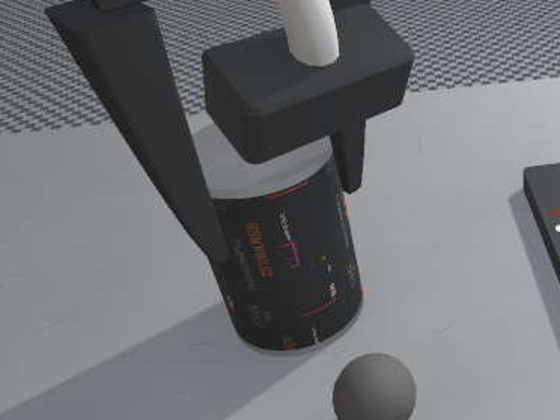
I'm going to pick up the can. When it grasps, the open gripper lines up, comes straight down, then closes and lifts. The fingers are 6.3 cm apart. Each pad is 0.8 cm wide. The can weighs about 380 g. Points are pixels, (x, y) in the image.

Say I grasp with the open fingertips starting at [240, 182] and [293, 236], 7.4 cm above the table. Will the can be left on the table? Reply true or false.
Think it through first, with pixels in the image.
Way in: a finger hits the can at [212, 123].
Answer: true
